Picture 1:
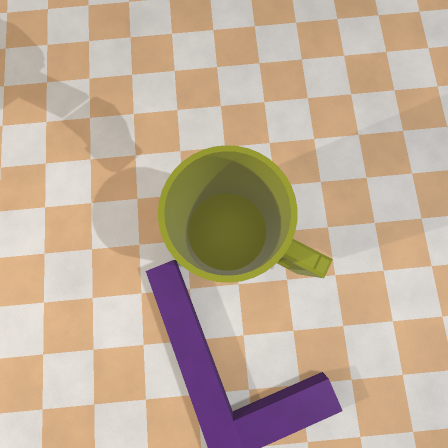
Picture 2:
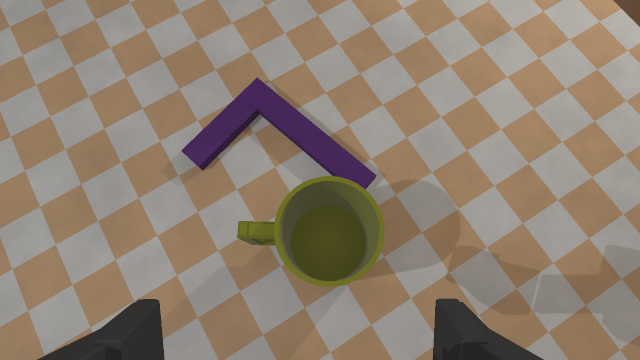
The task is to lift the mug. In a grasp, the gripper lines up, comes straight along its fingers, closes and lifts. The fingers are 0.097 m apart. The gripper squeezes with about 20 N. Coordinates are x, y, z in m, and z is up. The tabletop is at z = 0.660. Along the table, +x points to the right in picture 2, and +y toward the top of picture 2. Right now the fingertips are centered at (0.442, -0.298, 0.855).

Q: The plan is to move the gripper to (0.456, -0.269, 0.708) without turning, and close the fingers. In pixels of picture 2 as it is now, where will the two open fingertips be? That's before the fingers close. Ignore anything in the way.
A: (266, 265) and (394, 264)

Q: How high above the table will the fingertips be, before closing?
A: 0.048 m

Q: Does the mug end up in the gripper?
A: Yes.

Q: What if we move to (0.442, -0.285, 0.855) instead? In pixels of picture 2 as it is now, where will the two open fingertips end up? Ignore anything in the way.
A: (166, 295) and (430, 294)

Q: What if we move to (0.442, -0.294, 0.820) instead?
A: (196, 313) and (411, 313)

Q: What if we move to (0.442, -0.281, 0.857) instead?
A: (164, 284) and (431, 284)

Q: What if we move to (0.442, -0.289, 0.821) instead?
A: (196, 302) and (410, 301)
